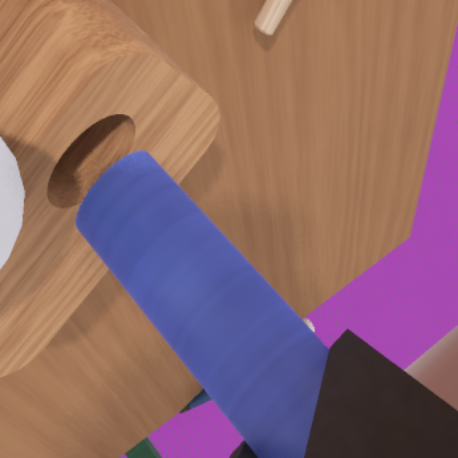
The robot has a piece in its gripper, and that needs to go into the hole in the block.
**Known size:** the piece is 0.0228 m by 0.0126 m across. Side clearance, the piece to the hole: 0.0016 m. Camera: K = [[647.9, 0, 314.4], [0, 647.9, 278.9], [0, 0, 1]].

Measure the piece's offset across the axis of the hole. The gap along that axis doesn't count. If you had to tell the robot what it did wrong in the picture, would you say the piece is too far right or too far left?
I'd say it's too far left.
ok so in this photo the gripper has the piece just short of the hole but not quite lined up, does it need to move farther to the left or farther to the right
farther to the right
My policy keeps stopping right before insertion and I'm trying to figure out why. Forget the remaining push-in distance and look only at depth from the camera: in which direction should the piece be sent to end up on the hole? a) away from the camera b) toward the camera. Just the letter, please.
b
